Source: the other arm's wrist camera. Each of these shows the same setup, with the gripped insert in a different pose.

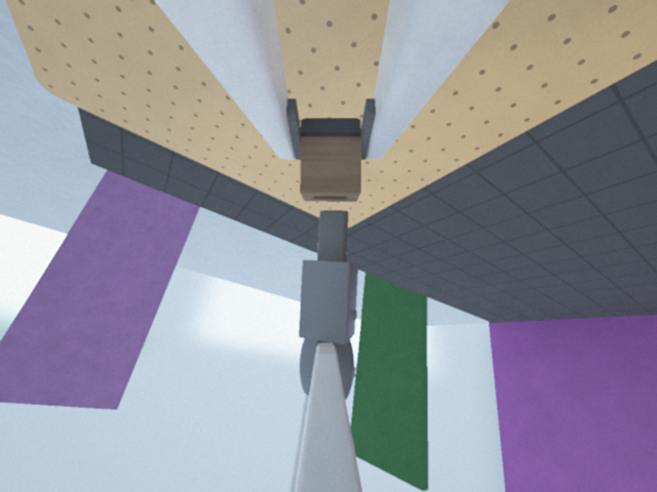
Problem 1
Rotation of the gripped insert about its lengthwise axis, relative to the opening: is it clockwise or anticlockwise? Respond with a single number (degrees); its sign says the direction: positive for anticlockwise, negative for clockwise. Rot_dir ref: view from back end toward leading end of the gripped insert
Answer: 17

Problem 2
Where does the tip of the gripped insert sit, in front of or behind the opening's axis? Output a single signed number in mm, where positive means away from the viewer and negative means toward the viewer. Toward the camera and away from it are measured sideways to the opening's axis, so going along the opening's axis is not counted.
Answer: 2.7

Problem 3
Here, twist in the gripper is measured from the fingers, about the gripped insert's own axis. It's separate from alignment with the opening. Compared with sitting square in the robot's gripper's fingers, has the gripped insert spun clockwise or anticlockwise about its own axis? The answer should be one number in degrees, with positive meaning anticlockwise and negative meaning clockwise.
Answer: 21

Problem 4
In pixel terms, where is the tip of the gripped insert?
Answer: (334, 211)

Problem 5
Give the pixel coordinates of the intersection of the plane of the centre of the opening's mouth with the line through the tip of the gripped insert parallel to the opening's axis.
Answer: (334, 199)

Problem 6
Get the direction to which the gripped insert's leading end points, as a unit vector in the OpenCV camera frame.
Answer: [0.05, -1.00, 0.05]

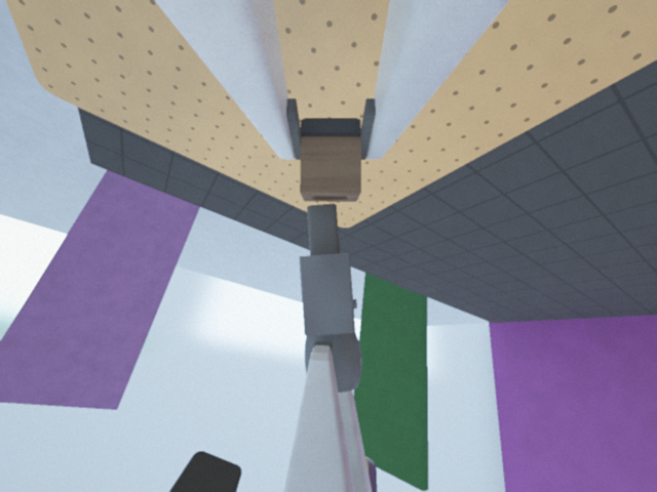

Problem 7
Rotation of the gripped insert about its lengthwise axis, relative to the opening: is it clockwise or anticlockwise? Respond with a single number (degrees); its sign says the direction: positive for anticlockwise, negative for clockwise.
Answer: 2

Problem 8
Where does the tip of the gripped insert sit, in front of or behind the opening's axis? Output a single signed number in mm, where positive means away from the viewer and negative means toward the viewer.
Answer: 3.1

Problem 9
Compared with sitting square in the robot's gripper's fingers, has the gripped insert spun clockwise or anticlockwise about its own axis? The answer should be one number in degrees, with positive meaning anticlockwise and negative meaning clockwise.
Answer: -7

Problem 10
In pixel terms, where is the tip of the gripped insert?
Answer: (321, 205)

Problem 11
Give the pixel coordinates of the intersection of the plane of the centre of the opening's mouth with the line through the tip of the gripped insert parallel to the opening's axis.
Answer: (321, 200)

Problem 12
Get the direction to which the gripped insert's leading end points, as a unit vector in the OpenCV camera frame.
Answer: [-0.07, -1.00, 0.06]

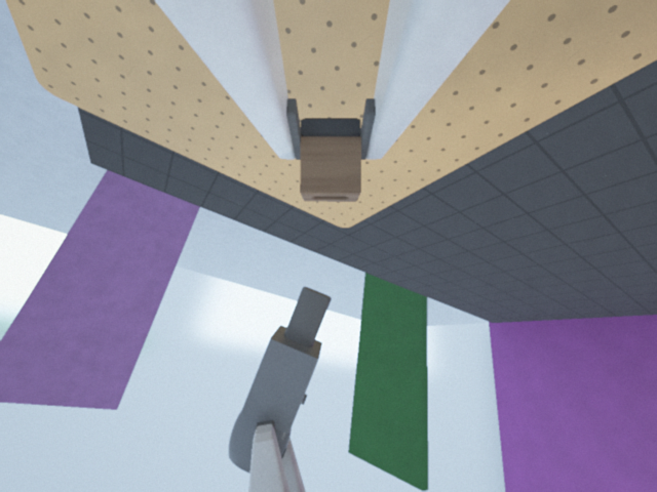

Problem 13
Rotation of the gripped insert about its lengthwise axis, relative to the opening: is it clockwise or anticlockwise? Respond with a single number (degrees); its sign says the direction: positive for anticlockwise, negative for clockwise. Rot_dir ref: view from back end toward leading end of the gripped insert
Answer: 2

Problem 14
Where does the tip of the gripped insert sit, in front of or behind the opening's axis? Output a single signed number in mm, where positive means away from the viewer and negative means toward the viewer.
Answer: -0.4

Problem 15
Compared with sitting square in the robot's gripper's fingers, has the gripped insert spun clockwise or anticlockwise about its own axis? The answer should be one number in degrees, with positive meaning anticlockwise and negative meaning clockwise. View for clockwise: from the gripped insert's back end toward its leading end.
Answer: 9

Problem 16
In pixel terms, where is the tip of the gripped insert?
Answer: (317, 292)

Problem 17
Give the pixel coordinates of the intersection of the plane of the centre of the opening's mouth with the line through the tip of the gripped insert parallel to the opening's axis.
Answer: (318, 197)

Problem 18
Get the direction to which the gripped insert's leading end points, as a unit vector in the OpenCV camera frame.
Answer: [0.37, -0.93, -0.03]

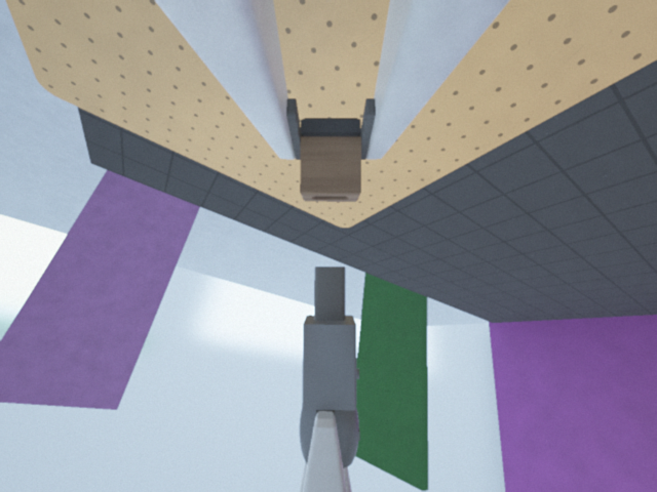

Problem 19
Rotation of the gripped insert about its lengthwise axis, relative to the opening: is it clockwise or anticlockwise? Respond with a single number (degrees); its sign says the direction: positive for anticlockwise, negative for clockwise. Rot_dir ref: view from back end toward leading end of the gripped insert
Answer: 0

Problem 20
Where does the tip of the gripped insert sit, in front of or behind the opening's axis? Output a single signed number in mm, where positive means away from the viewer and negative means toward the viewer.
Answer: 0.0

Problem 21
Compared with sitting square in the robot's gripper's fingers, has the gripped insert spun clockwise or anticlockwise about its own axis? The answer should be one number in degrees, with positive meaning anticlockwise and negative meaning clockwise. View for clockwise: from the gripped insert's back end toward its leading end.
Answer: 0

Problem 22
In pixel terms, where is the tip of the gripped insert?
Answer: (330, 266)

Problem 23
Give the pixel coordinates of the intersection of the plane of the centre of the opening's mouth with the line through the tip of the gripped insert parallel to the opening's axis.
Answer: (330, 198)

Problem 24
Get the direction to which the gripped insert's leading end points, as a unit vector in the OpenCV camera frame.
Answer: [0.01, -1.00, 0.06]

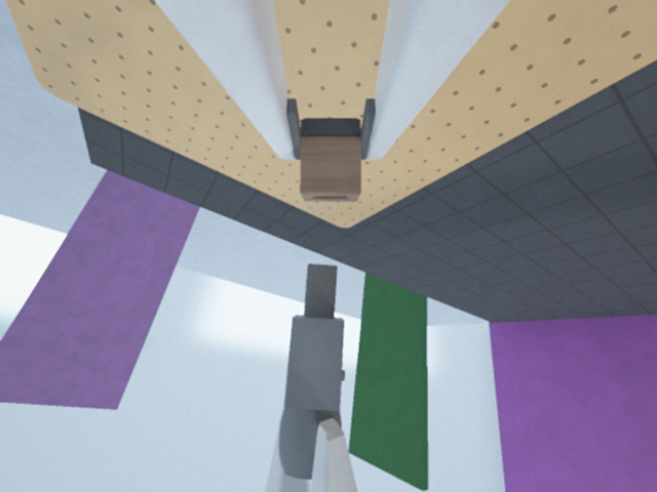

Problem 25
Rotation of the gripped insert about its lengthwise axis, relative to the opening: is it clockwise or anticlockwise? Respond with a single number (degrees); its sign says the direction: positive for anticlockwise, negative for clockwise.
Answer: -1

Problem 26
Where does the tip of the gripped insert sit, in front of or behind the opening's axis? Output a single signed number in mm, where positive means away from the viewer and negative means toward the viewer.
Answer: 2.1

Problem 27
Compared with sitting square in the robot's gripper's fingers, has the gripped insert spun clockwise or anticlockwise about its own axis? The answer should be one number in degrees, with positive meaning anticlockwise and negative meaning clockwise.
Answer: 30

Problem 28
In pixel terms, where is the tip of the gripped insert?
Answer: (322, 264)

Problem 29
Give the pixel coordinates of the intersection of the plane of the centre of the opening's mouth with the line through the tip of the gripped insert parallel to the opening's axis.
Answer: (323, 199)

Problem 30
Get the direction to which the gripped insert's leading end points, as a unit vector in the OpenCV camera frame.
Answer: [0.07, -0.98, 0.19]

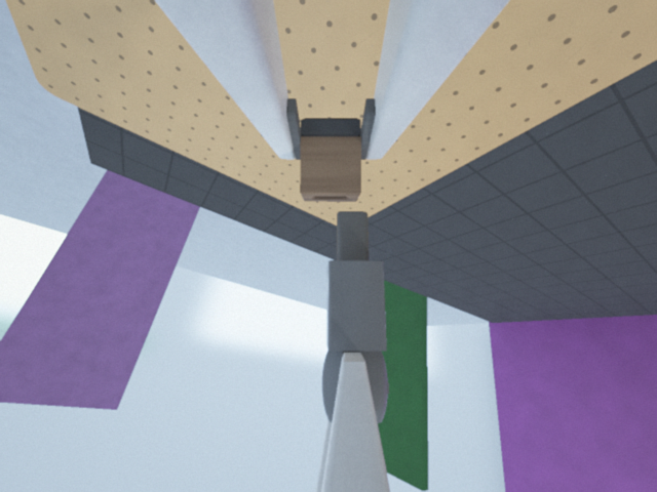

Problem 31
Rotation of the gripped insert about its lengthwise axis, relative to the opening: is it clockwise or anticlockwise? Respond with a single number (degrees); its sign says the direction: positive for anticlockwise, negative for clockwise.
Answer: -3

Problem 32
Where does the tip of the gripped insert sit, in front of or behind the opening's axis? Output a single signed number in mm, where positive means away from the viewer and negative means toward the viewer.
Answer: -0.3

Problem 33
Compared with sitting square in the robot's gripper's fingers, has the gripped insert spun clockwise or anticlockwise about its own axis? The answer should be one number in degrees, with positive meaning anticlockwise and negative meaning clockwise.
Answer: -3

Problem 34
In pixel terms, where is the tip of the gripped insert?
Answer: (352, 212)

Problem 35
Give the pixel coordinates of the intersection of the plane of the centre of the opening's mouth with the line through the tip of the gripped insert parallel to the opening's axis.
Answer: (352, 197)

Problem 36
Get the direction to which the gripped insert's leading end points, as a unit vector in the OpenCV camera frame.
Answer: [0.01, -0.97, 0.22]

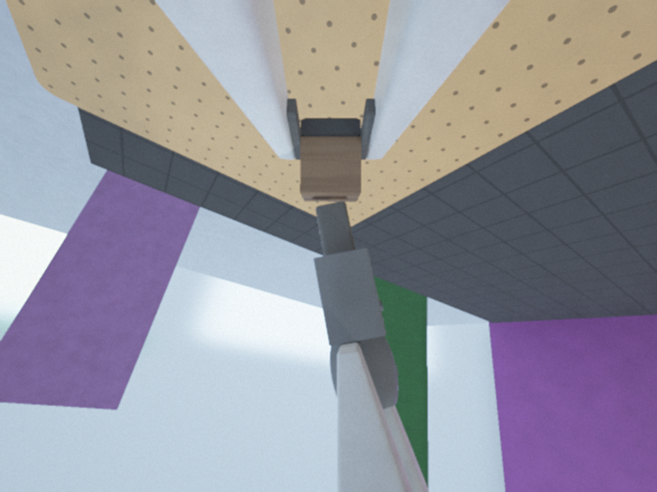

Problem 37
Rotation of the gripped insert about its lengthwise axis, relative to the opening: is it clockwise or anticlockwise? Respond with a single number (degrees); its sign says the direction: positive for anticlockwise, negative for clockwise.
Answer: 2

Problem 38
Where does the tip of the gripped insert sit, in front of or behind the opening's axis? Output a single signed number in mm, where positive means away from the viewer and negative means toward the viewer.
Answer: -1.5

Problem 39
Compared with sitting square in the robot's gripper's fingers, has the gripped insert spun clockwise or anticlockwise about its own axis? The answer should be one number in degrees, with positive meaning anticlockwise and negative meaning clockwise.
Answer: -10

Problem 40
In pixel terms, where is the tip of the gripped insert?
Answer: (330, 205)

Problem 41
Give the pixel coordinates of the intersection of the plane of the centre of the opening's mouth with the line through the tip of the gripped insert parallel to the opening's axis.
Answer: (330, 197)

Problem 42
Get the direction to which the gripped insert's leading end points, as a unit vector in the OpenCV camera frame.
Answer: [-0.18, -0.96, 0.19]

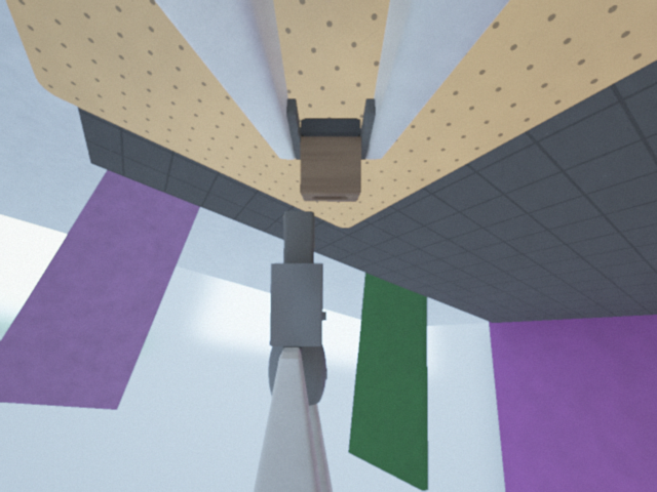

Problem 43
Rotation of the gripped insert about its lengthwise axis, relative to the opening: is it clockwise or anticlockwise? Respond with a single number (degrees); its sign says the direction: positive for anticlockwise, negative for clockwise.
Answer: -1

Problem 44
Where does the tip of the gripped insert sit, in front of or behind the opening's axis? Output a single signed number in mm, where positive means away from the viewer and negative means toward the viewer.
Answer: 1.0

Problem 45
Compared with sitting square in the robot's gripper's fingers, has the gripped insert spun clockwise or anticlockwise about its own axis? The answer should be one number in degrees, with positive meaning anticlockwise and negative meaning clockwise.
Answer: 0

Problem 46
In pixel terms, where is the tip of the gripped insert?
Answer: (299, 211)

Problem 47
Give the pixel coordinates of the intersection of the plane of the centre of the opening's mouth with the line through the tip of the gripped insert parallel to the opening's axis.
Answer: (299, 198)

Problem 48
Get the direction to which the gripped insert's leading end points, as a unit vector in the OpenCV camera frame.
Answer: [0.01, -1.00, 0.06]
